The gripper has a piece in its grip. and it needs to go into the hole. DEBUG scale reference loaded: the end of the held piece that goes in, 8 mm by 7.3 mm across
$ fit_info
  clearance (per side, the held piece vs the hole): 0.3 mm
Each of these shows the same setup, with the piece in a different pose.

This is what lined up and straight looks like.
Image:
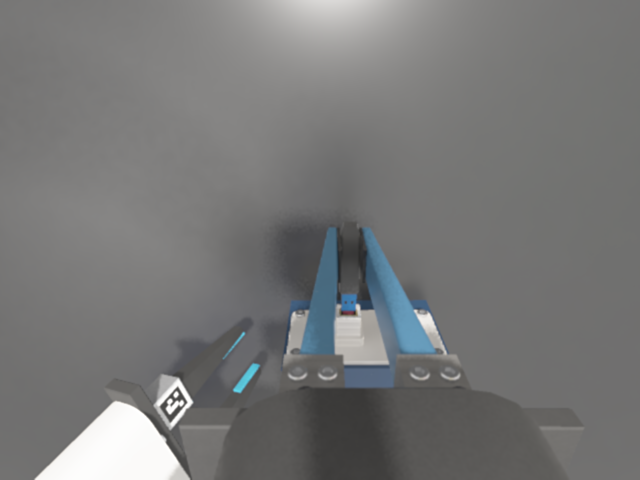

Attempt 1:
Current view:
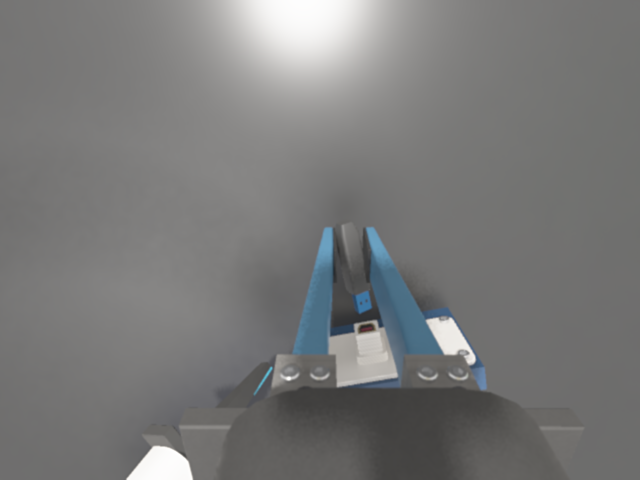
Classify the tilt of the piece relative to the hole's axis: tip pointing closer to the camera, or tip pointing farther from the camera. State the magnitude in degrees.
0 deg
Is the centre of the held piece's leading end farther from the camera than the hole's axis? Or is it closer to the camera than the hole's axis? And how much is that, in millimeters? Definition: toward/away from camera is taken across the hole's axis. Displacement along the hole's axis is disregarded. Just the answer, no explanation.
5 mm closer
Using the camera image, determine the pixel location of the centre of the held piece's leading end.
(362, 308)
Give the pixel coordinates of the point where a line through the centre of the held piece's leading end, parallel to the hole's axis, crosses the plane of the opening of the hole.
(367, 332)
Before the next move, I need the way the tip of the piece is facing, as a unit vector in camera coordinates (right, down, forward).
[0.22, 0.93, 0.30]

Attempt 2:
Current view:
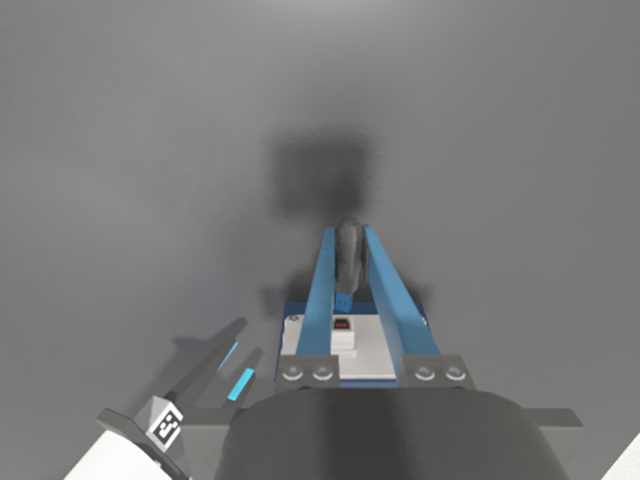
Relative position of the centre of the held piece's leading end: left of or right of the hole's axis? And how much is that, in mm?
1 mm right
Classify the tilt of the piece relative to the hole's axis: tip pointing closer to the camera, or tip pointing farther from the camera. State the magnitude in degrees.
10 deg closer
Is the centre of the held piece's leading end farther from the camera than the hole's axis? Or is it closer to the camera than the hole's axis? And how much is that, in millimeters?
5 mm farther
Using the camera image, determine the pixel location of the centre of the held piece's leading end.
(344, 308)
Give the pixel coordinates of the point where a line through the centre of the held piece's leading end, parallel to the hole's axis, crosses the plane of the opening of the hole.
(344, 317)
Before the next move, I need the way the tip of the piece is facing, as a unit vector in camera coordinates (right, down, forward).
[-0.05, 0.92, 0.39]

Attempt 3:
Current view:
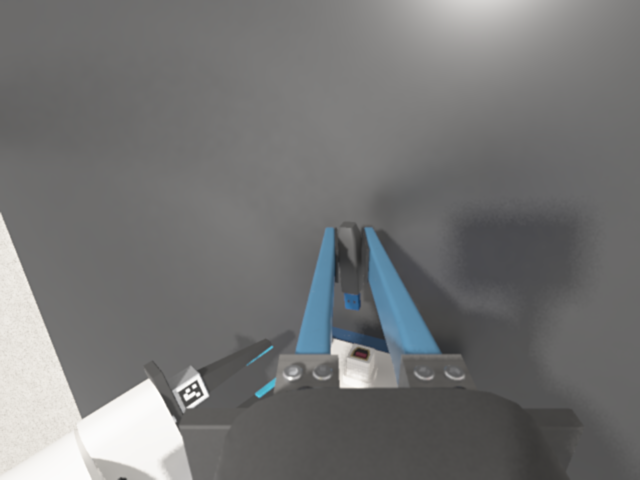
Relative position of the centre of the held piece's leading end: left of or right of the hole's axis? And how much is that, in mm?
5 mm left
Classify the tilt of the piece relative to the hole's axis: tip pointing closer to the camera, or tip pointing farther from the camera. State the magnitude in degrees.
2 deg farther
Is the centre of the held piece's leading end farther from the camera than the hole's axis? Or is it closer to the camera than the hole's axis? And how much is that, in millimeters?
6 mm farther
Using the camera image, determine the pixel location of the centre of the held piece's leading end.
(354, 306)
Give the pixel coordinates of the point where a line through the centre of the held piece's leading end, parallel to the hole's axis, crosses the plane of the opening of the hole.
(352, 345)
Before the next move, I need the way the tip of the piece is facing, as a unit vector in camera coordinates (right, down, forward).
[0.10, 0.89, 0.44]

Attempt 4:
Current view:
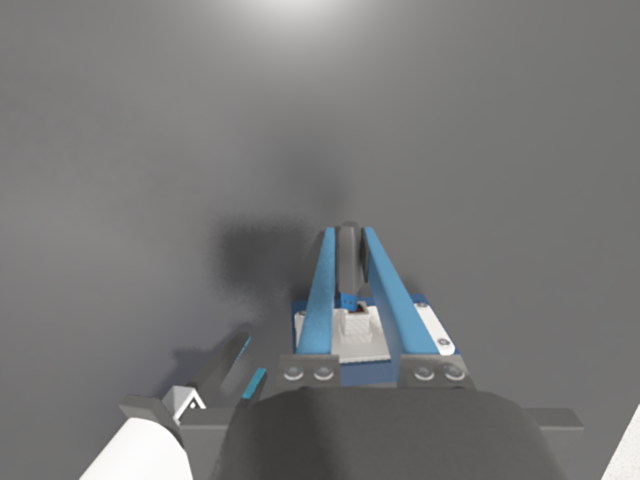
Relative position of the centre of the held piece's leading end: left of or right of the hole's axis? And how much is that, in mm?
3 mm left
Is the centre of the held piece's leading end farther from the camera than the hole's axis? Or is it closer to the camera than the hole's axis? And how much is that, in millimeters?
2 mm closer
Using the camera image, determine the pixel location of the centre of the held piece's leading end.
(350, 307)
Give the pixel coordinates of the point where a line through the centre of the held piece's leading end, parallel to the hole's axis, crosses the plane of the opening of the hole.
(350, 310)
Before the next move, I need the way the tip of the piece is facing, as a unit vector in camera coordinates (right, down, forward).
[0.04, 0.91, 0.42]

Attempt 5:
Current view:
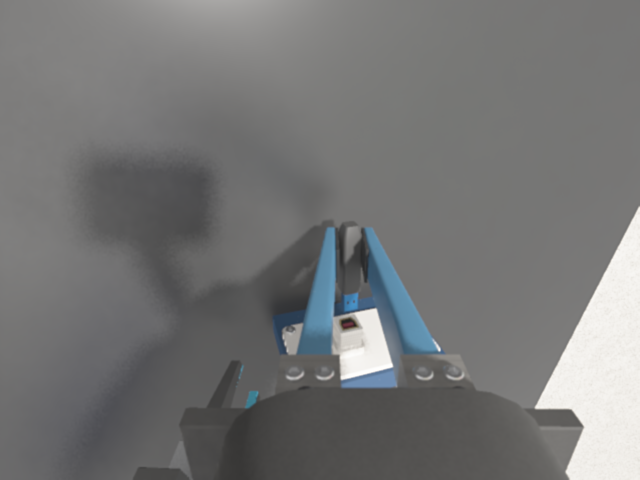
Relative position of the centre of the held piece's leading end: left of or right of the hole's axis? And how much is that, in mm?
1 mm left
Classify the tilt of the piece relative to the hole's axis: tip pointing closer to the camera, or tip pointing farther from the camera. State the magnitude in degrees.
5 deg closer
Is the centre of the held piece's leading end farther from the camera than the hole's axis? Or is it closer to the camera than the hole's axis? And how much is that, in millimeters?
2 mm farther
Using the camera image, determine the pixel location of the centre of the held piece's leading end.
(348, 307)
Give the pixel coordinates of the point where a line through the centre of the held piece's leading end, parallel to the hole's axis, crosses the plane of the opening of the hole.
(347, 321)
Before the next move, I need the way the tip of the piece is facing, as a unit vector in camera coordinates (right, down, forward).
[0.01, 0.91, 0.42]

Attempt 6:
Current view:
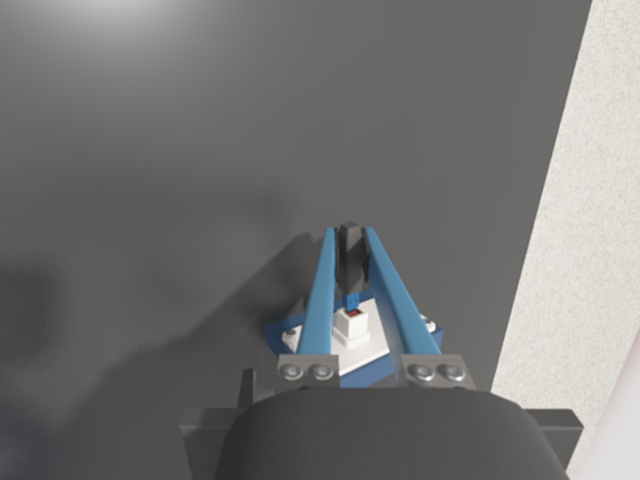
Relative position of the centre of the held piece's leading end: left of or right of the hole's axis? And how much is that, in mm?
2 mm left
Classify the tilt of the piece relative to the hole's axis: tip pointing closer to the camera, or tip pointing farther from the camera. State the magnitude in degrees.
4 deg farther
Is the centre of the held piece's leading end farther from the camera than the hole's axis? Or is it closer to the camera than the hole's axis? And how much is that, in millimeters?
3 mm closer
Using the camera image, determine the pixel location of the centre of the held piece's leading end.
(349, 306)
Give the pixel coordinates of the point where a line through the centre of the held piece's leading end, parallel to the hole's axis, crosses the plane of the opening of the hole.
(349, 314)
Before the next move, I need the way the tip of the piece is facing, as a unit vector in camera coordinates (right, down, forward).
[0.03, 0.89, 0.45]

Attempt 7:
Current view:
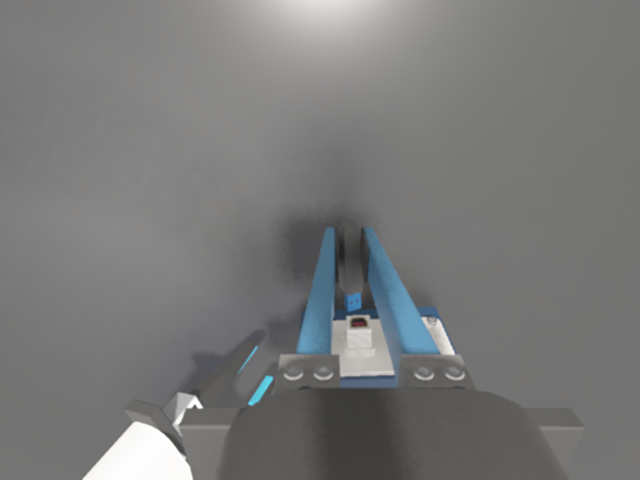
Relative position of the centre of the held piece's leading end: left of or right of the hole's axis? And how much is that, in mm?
4 mm left
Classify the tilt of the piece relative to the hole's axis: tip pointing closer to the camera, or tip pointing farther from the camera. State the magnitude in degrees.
0 deg
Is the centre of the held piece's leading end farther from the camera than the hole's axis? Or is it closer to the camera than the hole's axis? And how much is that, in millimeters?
0 mm
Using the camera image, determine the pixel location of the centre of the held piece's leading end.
(351, 306)
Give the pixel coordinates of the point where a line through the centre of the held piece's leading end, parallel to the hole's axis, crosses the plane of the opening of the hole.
(352, 321)
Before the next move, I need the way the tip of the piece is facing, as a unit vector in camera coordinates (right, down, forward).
[0.07, 0.90, 0.42]
